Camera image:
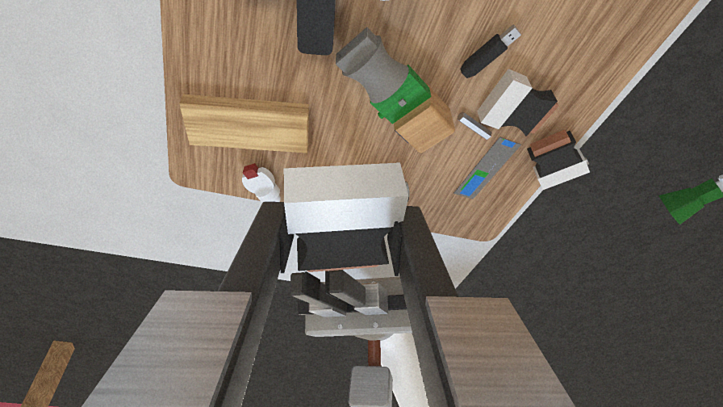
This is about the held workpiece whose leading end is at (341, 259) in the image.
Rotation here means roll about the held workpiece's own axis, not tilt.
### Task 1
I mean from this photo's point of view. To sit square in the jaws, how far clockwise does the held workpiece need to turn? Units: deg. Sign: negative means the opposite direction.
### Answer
+7

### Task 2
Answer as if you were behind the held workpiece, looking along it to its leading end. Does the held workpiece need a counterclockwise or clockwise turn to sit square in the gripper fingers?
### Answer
clockwise

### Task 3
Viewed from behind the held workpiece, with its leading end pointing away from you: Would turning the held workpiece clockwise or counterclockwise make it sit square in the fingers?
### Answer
clockwise
